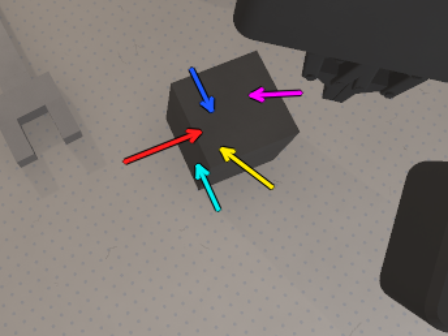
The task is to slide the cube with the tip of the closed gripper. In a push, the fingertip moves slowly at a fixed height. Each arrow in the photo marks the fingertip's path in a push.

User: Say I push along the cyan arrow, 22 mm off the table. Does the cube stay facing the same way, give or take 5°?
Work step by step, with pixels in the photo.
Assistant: The push goes from (218, 209) to (198, 165).
In the photo, it goes mostly up.
The center of mass is at (225, 124). Projected to the push's height, it's at (223, 129).
The push's line passes left of the center of mass.
Pushing up, left of the center of mass, turns it clockwise.
Answer: No
